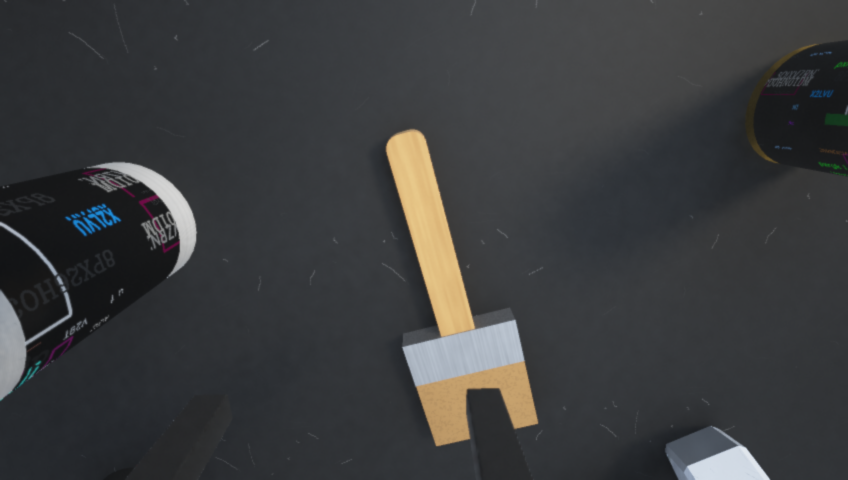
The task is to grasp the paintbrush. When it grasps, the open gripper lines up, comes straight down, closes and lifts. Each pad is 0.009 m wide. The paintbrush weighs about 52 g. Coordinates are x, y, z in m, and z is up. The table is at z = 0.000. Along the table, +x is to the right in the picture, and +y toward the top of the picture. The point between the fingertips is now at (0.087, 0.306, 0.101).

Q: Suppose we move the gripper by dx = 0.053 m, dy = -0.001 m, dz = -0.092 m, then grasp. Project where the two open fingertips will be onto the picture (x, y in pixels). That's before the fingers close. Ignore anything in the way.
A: (415, 276) and (549, 273)

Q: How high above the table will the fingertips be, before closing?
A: 0.009 m

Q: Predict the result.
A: It's held firmly, and lifts cleanly.

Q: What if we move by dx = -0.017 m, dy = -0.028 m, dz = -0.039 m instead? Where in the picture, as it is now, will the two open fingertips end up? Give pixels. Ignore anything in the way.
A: (240, 394) and (410, 390)

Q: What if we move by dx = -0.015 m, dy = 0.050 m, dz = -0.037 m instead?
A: (208, 206) and (413, 203)
